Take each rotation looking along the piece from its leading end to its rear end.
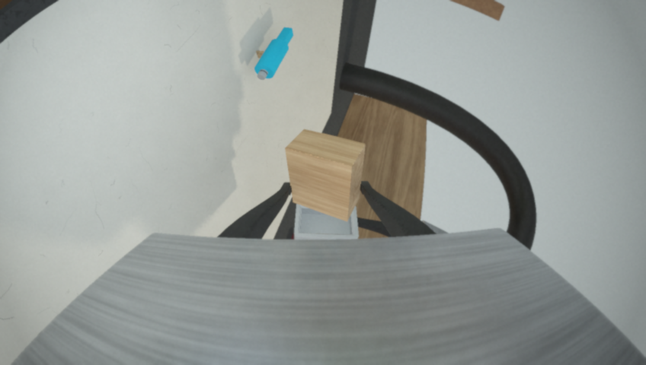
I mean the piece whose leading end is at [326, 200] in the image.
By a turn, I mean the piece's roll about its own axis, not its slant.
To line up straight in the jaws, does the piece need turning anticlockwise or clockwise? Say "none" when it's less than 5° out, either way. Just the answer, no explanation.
Clockwise
